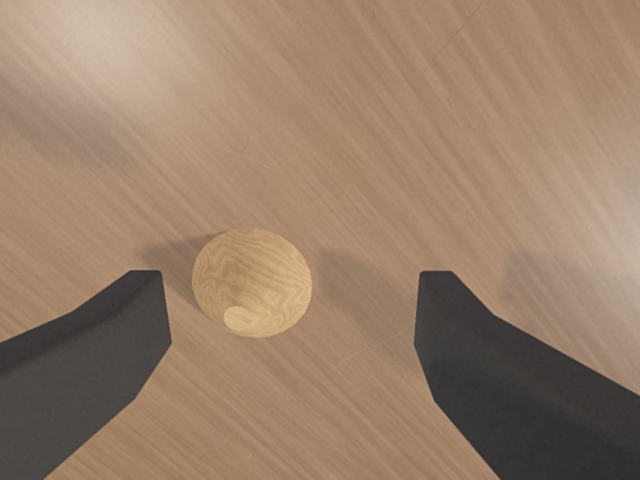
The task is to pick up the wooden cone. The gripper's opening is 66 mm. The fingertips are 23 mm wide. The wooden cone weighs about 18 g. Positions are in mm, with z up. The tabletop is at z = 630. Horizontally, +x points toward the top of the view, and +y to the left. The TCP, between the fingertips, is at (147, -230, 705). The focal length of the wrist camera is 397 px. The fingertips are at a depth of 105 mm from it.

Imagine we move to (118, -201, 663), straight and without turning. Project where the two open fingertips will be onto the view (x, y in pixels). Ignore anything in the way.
(143, 323) and (312, 324)

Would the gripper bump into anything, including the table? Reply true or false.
false
